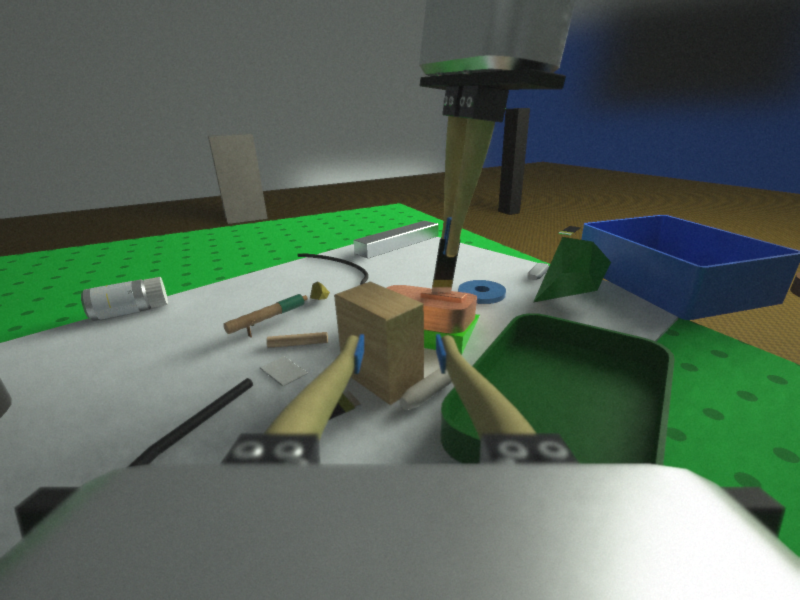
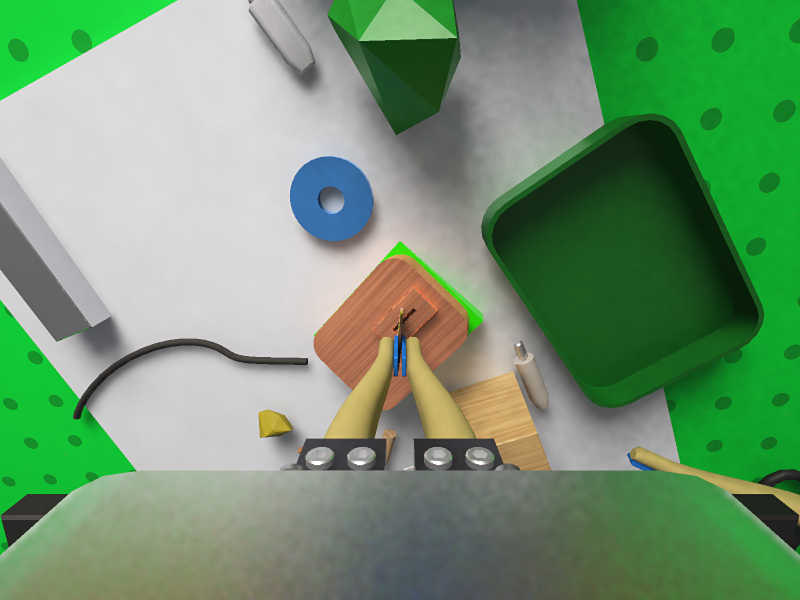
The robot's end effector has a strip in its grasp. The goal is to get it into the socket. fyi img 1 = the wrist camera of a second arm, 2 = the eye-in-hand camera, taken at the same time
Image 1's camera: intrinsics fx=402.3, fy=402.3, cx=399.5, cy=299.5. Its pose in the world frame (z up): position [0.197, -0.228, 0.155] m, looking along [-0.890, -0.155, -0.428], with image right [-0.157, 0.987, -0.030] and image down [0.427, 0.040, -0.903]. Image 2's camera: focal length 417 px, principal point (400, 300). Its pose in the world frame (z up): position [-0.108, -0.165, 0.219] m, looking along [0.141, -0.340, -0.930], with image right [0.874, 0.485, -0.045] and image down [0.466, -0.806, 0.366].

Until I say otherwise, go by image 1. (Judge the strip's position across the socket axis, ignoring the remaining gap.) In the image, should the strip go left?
No
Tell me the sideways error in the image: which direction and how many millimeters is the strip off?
Left, 2.0 mm
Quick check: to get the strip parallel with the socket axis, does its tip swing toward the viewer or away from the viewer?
toward
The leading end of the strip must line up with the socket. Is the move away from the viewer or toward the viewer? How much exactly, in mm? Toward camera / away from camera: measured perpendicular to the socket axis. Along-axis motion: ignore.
toward, 1.1 mm
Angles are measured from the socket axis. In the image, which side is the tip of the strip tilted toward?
Left
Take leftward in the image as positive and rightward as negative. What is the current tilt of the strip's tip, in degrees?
5°
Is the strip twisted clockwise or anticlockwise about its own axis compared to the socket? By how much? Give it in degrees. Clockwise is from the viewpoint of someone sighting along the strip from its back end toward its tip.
anticlockwise, 37 deg
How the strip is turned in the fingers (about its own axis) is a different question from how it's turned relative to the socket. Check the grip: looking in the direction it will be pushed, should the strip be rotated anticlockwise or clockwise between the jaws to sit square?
It should be rotated anticlockwise between the jaws.
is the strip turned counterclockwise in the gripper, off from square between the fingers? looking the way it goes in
no
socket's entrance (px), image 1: (443, 293)
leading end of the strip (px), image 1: (441, 292)
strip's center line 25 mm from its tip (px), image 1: (446, 260)
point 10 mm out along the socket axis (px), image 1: (445, 279)
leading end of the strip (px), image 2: (400, 323)
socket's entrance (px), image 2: (403, 320)
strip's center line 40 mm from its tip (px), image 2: (400, 352)
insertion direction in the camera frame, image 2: [0.20, -0.22, 0.95]
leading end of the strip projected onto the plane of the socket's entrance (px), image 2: (400, 322)
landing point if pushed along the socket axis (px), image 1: (441, 292)
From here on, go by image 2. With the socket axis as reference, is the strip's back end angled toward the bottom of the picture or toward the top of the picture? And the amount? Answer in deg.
down, 1 deg
